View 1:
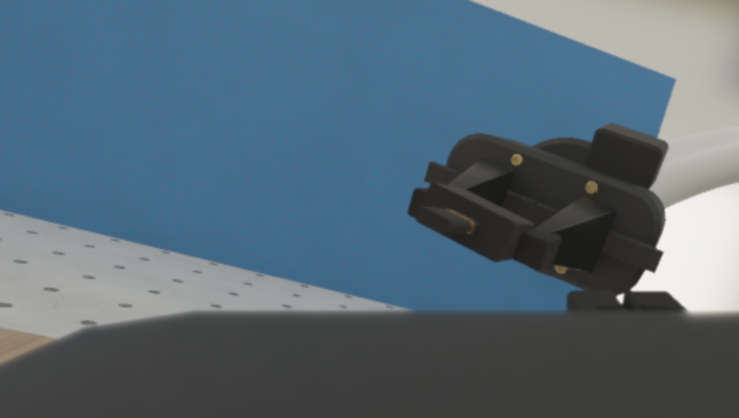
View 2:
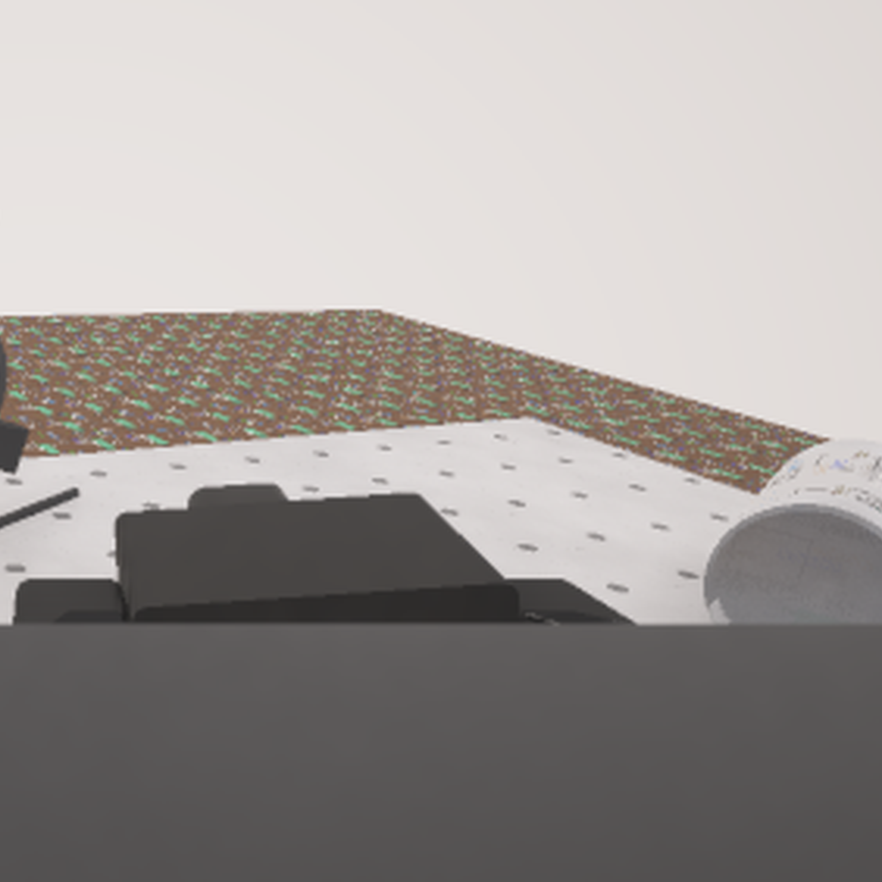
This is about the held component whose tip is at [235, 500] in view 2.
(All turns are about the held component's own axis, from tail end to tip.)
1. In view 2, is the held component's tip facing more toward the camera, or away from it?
Away

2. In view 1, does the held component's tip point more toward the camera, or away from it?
Toward

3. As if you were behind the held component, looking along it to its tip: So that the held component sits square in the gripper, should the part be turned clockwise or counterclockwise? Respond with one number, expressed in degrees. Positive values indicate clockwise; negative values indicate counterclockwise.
4
